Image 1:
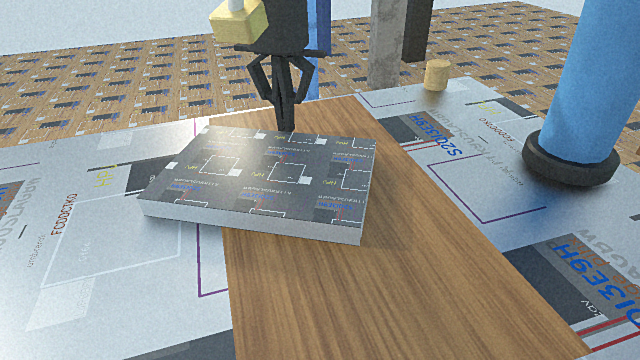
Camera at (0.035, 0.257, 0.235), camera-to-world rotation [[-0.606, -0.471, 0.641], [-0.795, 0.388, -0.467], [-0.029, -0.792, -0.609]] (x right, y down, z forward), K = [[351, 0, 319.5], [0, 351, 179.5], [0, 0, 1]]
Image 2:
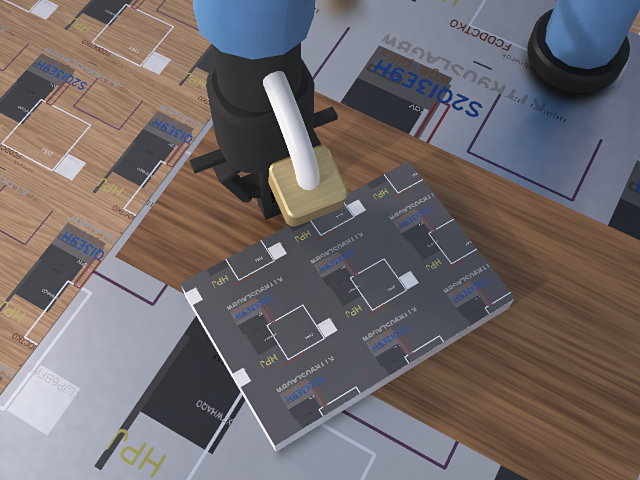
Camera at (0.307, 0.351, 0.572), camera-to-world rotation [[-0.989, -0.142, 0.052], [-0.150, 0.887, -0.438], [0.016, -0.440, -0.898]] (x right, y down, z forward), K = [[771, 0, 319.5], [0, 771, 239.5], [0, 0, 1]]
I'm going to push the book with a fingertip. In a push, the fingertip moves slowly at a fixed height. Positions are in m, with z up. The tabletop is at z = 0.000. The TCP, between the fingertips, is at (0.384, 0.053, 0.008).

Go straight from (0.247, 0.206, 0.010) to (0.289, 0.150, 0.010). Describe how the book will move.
It slides along with almost no turn.
